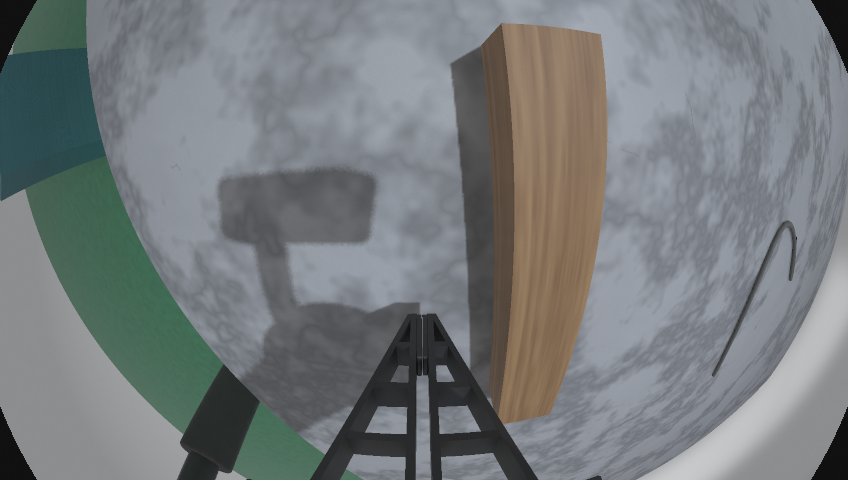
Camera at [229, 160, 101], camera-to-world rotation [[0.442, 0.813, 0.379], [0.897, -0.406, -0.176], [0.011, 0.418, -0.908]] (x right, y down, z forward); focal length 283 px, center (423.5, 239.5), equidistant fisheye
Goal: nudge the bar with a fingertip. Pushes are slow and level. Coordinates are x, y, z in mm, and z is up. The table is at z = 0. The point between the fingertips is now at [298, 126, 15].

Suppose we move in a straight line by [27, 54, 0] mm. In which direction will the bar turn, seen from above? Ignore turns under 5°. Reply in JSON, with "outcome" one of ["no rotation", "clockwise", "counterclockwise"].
{"outcome": "counterclockwise"}

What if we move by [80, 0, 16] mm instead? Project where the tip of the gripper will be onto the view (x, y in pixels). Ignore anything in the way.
[488, 433]
